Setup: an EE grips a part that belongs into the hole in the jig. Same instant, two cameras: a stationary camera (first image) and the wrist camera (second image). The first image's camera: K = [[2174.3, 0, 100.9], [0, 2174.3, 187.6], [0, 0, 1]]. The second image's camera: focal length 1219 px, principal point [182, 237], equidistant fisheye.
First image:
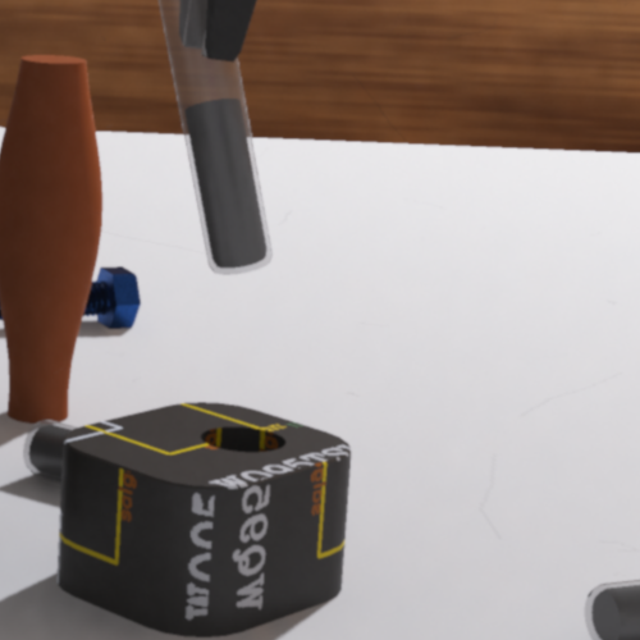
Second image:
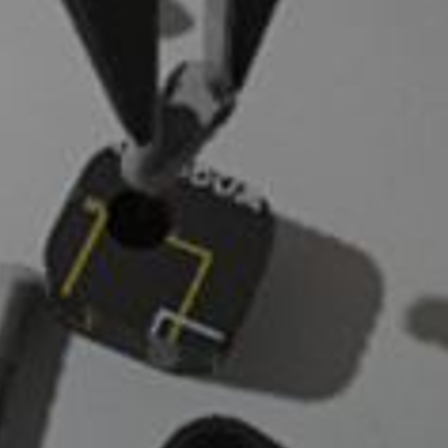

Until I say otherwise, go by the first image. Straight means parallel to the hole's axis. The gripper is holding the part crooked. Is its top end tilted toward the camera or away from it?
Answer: toward
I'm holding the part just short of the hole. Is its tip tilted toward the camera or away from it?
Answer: Away from the camera.
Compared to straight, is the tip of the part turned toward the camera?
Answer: No
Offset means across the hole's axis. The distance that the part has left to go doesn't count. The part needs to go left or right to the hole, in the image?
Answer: Right
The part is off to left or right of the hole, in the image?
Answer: Left
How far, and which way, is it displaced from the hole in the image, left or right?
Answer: 1.9 mm left
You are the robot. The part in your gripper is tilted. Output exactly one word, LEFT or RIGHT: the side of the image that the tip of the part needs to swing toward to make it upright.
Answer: LEFT
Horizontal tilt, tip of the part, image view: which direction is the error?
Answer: Right
